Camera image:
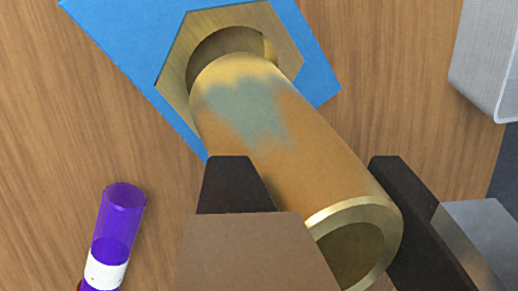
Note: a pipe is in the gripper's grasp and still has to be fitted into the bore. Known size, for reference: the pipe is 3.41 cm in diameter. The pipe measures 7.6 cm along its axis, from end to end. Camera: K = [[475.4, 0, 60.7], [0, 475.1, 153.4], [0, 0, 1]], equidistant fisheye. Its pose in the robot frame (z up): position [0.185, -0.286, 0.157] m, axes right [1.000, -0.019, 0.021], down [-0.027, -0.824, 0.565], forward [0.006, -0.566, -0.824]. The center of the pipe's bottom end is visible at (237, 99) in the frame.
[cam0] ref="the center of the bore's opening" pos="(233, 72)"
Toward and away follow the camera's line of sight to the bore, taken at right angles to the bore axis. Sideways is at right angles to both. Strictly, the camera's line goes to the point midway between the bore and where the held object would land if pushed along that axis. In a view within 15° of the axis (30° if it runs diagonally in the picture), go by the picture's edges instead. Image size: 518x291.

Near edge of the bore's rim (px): (206, 36)
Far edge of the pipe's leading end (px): (260, 131)
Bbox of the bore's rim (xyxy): [185, 25, 277, 116]
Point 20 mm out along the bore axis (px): (253, 100)
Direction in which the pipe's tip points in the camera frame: [0.00, -0.54, 0.84]
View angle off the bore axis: 32°
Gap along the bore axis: 7.8 mm
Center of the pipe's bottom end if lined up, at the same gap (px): (240, 83)
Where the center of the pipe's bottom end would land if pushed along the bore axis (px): (229, 88)
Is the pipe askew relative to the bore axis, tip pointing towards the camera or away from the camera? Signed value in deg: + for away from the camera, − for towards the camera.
2
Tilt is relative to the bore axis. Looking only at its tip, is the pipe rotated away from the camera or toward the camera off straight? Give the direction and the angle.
Away from the camera, 2°
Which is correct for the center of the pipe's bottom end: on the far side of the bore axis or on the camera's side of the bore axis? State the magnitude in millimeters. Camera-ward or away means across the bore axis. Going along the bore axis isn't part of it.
Far side, 4.3 mm
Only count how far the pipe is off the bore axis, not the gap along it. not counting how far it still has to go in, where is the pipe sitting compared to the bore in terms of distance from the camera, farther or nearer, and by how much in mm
farther, 4.3 mm
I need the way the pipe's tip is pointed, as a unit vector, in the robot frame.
[0.02, -0.03, -1.00]
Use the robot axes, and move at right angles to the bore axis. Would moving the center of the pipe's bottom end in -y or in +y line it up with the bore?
+y
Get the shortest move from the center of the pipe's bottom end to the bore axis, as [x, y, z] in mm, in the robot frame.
[0.2, 6.0, 0.0]
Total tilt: 2°
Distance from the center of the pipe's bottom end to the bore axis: 6.0 mm
